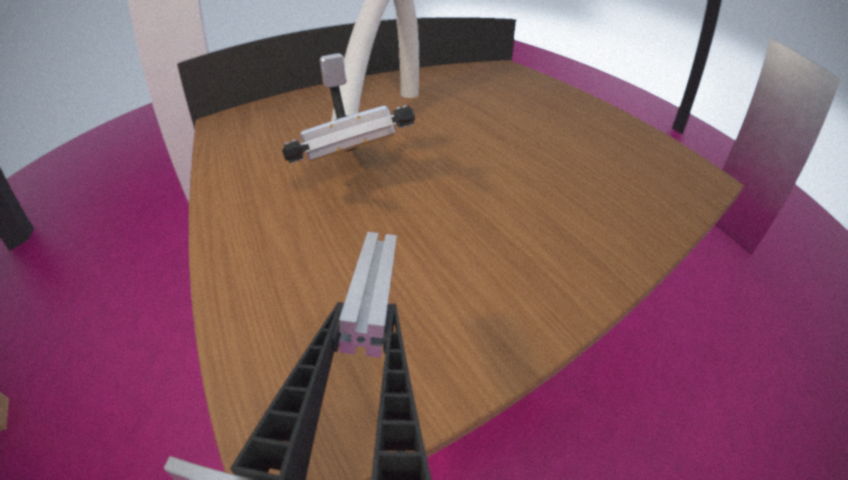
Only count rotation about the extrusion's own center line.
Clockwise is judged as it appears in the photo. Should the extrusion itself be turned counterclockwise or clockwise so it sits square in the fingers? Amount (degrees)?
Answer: 7° counterclockwise
